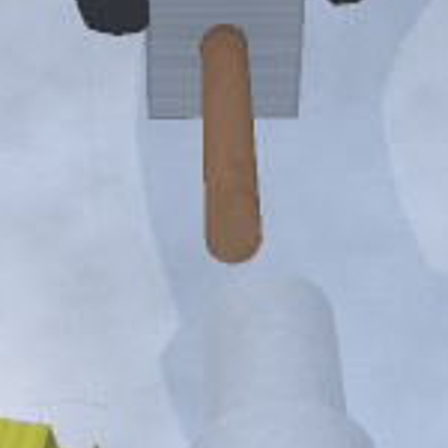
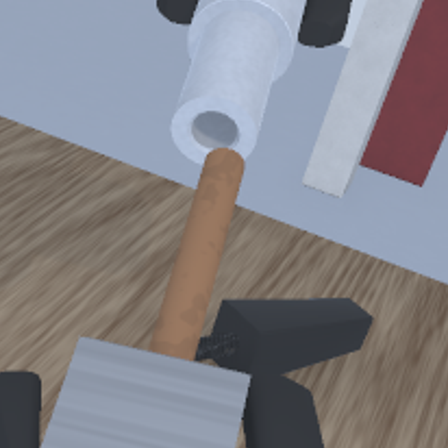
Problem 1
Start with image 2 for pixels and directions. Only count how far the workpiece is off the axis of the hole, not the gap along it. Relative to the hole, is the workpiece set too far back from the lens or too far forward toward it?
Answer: Too far forward toward the lens, 2.6 mm.
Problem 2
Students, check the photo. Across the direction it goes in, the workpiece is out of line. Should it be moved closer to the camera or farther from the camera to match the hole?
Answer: Farther
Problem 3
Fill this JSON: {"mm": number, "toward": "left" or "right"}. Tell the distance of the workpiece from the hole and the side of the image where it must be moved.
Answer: {"mm": 2.0, "toward": "left"}
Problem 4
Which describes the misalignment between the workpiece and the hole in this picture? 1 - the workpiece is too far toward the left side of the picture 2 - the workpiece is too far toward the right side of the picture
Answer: 2
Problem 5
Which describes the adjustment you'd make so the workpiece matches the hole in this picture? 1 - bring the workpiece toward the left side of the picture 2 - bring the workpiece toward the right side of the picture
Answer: 1
